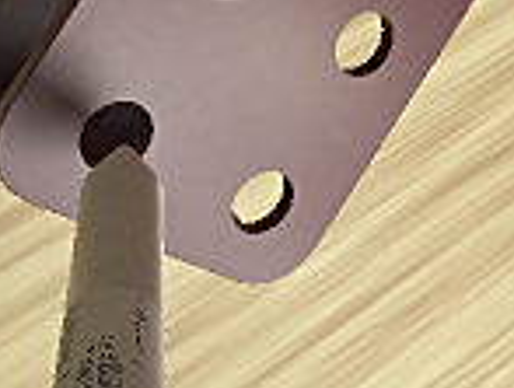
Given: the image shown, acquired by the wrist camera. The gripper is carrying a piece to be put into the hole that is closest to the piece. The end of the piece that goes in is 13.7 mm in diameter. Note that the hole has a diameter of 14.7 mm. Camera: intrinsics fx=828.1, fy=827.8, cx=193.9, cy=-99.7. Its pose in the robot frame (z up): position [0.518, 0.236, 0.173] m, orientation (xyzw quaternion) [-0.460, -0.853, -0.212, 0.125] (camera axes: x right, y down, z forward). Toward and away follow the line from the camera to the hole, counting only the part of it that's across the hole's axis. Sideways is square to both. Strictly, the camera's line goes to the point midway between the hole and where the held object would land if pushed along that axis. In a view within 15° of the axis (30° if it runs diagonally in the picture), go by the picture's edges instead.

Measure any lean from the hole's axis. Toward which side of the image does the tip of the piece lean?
Right
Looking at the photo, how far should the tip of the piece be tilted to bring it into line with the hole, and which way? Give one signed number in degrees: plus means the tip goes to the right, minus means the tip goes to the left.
-19°
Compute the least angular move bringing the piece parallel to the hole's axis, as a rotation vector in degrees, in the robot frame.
[-17, -13, 0]
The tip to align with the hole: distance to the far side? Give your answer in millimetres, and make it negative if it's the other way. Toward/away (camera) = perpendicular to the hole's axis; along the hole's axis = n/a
-0.5
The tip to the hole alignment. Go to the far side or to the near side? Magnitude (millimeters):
near side, 0.5 mm
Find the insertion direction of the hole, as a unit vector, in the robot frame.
[0.00, 0.00, -1.00]
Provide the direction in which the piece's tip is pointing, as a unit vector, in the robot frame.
[-0.21, 0.29, -0.93]
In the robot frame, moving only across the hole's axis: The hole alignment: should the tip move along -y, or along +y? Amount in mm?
-y, 0.2 mm
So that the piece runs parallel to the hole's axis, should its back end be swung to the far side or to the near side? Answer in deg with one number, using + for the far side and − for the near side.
10
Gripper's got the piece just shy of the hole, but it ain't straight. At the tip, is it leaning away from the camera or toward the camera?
Away
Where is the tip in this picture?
[124, 153]
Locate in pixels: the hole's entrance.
[116, 137]
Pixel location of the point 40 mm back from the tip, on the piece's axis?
[114, 317]
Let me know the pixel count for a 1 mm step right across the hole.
5.5
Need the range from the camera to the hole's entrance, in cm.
16.2 cm
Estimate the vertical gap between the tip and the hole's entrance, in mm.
4.6 mm
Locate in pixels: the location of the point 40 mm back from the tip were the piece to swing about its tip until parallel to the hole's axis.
[219, 300]
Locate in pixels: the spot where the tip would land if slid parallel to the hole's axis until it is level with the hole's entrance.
[115, 140]
